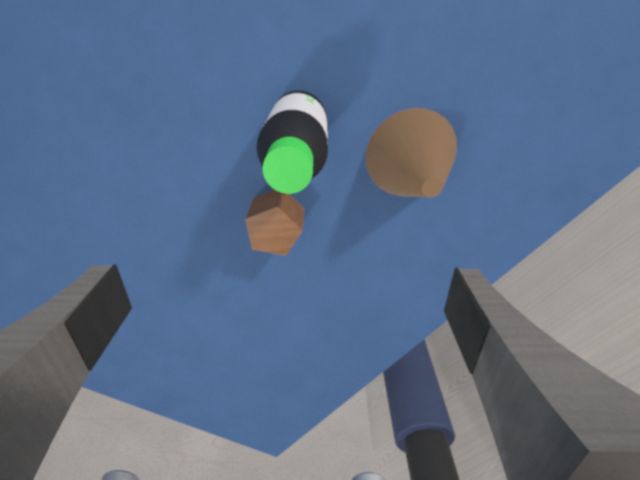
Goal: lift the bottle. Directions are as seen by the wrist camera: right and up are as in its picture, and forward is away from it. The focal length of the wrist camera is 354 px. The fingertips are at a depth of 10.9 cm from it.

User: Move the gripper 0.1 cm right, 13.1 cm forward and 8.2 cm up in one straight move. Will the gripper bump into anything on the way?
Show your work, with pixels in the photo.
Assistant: Path of the gripper's tip: (286, 288) to (305, 141)
Height above the table: 22.6 cm to 7.2 cm
Nothing is in the way.
Answer: No.
